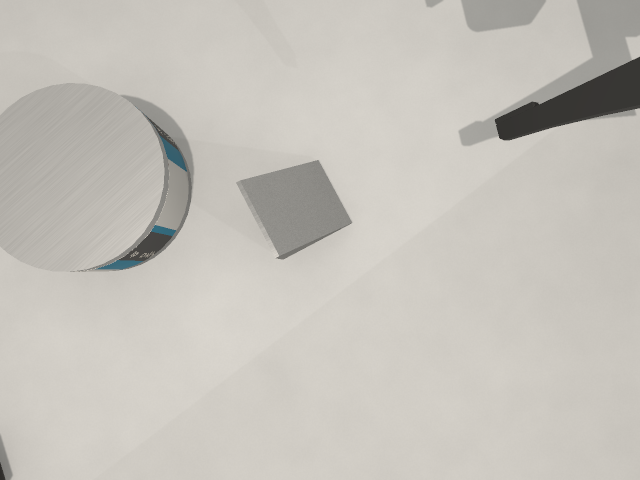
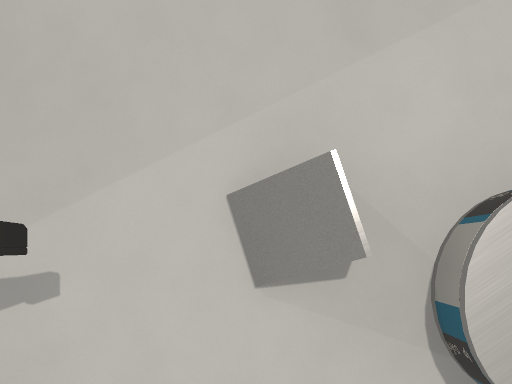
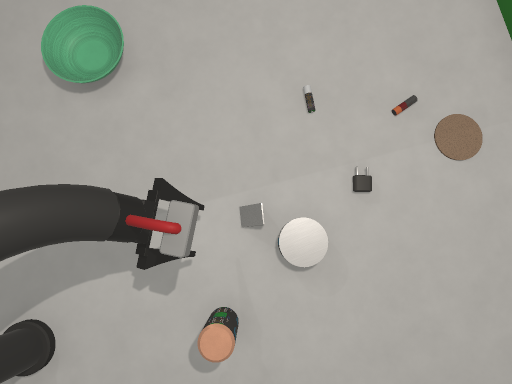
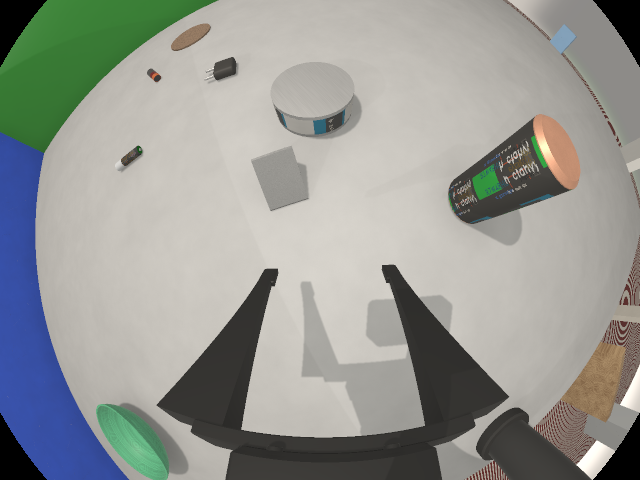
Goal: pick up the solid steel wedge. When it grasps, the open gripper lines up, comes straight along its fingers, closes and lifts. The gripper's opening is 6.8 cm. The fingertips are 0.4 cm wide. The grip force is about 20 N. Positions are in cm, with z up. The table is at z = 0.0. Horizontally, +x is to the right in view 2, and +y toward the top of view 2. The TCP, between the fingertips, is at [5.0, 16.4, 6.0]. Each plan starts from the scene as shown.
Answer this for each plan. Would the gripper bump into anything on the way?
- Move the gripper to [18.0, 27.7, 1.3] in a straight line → Yes
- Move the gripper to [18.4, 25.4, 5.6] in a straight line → No
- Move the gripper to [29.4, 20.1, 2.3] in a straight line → Yes
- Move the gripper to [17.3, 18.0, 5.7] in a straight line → No
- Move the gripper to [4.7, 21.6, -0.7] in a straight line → Yes
